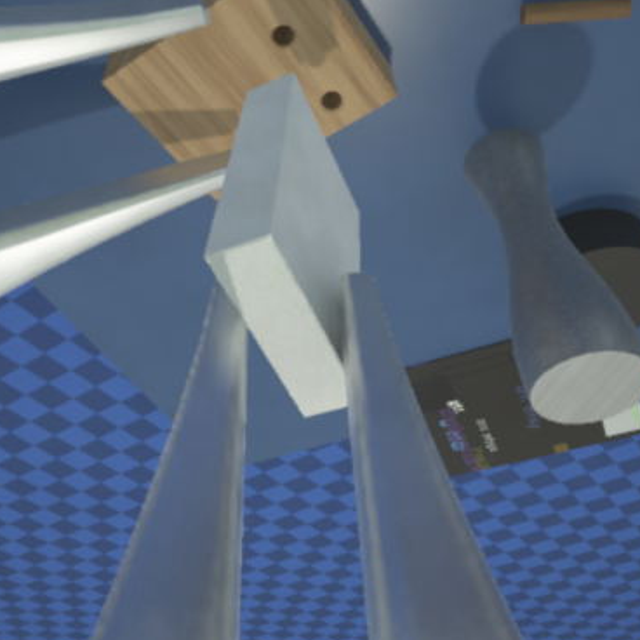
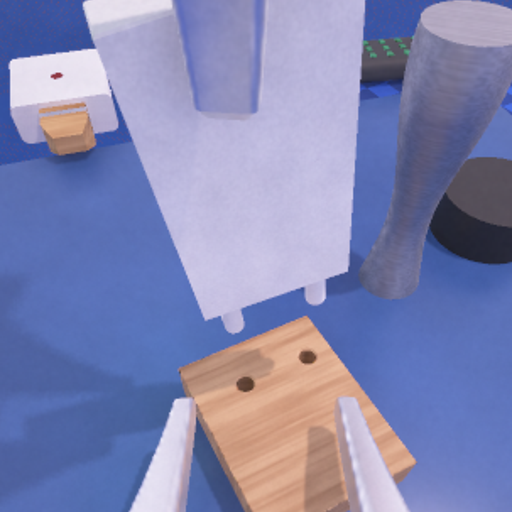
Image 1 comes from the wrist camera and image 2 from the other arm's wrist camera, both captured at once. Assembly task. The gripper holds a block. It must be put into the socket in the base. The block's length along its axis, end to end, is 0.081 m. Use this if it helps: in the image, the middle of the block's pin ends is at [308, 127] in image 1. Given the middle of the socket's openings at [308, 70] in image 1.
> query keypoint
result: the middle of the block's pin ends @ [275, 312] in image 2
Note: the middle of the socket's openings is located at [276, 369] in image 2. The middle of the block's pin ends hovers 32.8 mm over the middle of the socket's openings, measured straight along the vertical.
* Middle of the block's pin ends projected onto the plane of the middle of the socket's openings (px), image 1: [304, 65]
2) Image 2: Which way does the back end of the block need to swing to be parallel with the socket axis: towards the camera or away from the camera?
Away
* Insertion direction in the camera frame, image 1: [-0.01, -0.69, 0.72]
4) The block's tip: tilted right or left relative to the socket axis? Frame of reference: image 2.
Right
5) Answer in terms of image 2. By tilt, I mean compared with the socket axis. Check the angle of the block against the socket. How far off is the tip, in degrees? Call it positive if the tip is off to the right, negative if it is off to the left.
+7°
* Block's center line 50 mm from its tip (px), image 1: [298, 235]
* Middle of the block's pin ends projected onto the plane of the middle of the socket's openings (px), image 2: [272, 371]
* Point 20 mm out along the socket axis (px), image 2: [279, 335]
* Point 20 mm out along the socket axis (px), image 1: [311, 106]
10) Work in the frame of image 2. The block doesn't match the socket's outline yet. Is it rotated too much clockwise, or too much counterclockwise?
It's rotated too much clockwise.
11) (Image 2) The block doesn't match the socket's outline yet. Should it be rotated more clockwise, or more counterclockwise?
It should be rotated more counterclockwise.
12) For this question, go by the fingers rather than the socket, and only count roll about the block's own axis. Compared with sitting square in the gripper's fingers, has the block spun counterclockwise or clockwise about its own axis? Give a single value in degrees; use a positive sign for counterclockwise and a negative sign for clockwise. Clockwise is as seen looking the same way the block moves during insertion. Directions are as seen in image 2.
25
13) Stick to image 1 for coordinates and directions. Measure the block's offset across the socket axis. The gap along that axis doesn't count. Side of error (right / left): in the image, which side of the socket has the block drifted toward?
Left
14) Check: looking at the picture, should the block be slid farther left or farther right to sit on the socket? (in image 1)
Farther right
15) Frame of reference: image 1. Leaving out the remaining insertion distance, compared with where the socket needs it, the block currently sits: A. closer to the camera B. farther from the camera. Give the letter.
A
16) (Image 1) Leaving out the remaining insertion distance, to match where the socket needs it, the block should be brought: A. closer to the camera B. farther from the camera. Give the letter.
B
